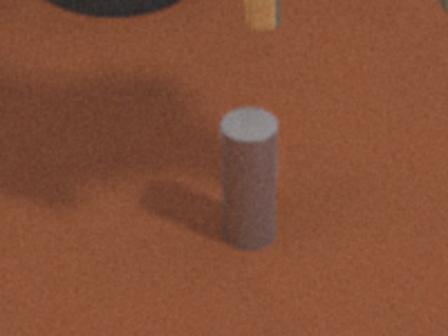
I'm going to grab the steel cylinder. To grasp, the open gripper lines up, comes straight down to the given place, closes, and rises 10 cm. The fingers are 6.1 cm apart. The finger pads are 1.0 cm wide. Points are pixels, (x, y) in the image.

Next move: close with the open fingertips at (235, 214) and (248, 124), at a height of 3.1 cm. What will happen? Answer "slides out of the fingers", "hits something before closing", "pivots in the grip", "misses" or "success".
success
